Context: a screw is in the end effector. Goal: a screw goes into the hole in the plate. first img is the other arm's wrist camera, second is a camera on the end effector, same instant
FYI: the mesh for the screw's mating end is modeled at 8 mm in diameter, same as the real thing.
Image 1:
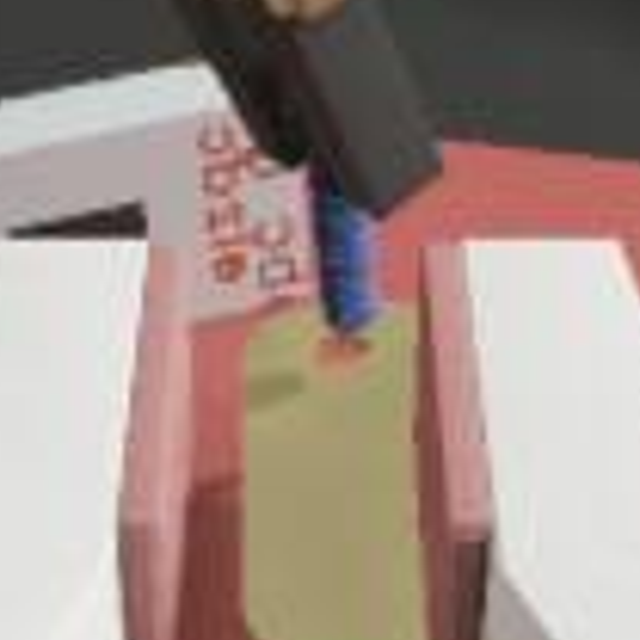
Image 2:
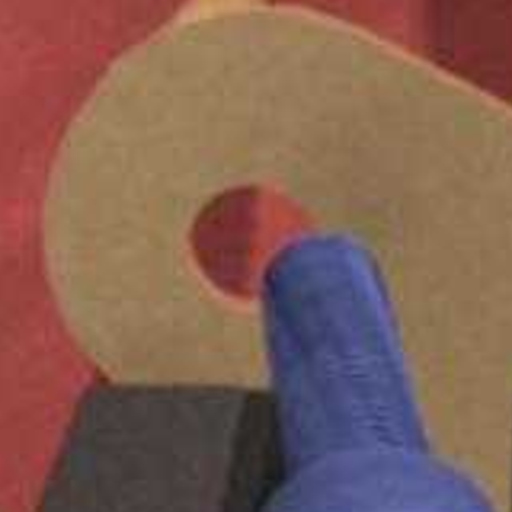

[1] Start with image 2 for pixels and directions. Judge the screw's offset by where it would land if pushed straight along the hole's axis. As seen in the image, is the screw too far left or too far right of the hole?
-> Too far right
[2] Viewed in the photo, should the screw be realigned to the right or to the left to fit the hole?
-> Left
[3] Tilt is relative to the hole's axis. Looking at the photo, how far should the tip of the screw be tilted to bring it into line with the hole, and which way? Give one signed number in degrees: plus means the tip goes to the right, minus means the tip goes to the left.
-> 8°
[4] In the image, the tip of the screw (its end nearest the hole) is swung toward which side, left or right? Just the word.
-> left
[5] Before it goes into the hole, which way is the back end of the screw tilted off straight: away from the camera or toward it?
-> The back end is tilted 3° away from the camera.
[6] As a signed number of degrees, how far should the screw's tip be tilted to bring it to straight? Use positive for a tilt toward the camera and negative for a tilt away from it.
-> -3°
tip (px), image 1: (350, 316)
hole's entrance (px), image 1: (338, 348)
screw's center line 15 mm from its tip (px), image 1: (342, 229)
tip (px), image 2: (321, 287)
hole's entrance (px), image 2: (253, 249)
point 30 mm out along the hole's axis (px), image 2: (202, 406)
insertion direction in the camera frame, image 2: [-0.07, -0.37, 0.93]
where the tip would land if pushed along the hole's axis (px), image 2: (327, 254)
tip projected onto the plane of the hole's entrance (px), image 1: (354, 363)
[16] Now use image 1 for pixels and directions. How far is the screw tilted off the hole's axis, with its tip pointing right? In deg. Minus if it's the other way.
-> 1
